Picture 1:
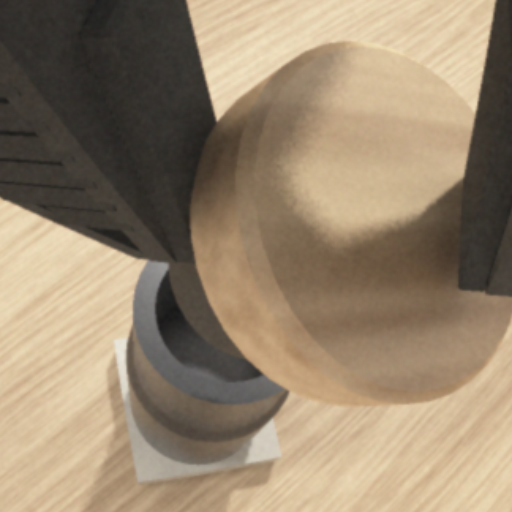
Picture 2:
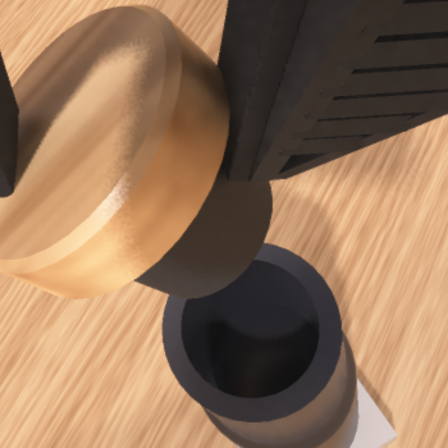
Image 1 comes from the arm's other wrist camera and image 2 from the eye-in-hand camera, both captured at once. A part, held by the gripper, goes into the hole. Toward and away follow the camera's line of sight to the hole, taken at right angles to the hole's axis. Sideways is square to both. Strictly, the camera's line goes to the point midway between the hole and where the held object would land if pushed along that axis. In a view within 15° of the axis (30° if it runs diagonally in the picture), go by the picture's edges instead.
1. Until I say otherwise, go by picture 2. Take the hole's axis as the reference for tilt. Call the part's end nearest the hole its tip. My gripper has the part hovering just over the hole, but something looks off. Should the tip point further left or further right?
Further left.
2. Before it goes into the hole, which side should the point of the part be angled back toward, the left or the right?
It should be angled back toward the left.
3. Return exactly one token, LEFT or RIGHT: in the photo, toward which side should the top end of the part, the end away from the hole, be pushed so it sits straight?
RIGHT
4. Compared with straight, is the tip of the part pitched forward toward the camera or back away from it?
The tip is pitched forward toward the camera.
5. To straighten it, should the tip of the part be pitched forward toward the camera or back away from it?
The tip should be pitched back away from the camera.
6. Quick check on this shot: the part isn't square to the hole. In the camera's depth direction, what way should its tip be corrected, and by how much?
Away from the camera, 12°
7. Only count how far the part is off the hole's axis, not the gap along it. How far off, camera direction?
4.8 mm too far from the camera.
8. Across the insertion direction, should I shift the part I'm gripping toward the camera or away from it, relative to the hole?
I should shift it toward the camera.
